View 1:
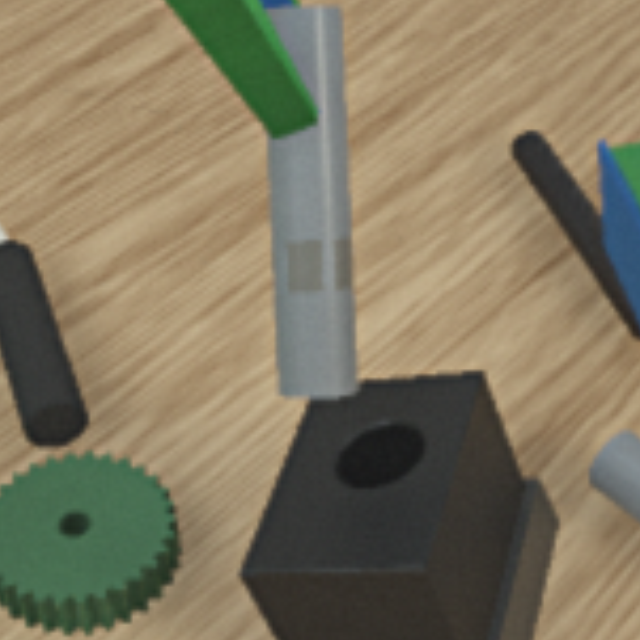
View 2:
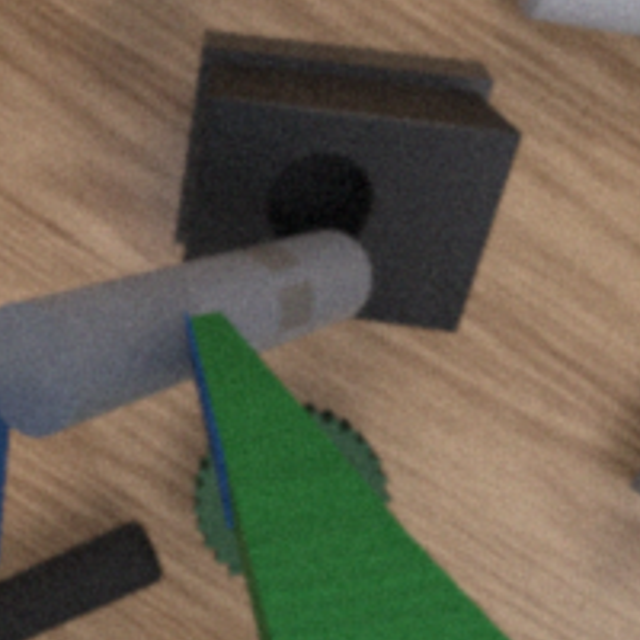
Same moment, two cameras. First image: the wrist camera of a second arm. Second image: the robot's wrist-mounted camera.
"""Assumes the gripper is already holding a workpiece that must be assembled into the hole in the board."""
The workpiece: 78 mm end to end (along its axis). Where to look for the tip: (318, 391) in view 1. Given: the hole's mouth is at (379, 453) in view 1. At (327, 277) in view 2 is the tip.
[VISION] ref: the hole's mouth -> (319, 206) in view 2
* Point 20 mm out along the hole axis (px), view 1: (348, 383)
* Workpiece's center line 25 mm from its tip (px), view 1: (313, 269)
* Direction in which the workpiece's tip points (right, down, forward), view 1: [0.05, 0.99, 0.11]
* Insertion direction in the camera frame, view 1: [0.37, 0.76, 0.54]
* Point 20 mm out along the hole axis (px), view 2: (327, 242)
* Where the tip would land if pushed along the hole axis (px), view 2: (319, 239)
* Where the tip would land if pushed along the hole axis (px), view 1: (349, 459)
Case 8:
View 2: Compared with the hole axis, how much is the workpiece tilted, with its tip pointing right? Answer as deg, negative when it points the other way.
+27.2
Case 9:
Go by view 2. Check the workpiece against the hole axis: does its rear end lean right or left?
Left
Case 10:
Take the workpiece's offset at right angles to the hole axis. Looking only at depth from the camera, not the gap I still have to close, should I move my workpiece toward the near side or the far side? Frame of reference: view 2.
Toward the near side.
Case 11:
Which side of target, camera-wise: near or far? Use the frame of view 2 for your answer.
Far.
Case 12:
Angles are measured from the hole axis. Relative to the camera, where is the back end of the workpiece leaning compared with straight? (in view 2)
Toward the camera
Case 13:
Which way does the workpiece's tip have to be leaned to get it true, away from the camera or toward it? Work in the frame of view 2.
Toward
